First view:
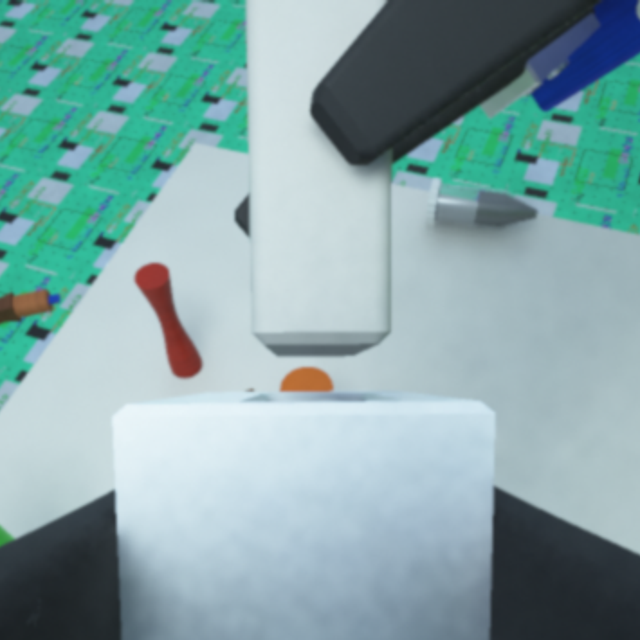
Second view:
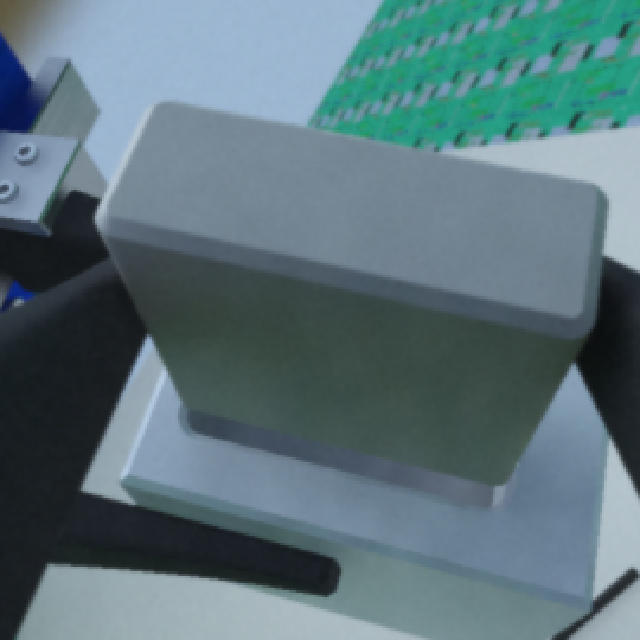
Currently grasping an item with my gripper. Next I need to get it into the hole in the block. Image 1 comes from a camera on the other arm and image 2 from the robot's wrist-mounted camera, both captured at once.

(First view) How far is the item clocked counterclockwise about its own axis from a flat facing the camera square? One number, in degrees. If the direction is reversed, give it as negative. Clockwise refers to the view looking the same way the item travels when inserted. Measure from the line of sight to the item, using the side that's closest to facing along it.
1
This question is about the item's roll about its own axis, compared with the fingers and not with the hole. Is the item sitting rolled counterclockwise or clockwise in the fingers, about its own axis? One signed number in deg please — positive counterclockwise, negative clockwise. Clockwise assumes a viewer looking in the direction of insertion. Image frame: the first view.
-15
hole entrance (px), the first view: (318, 396)
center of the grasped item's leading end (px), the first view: (317, 351)
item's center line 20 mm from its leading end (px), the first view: (316, 197)
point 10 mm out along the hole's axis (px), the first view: (317, 321)
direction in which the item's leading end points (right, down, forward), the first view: [0.01, 0.99, 0.11]
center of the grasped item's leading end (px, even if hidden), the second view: (352, 393)
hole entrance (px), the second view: (352, 409)
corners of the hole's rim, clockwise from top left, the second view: (219, 321), (522, 392), (502, 510), (180, 427)
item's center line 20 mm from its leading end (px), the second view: (351, 322)
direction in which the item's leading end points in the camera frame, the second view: [0.03, 0.52, 0.86]
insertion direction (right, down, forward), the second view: [0.03, 0.52, 0.86]
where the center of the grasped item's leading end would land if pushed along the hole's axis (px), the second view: (352, 409)
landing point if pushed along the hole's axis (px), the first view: (318, 396)
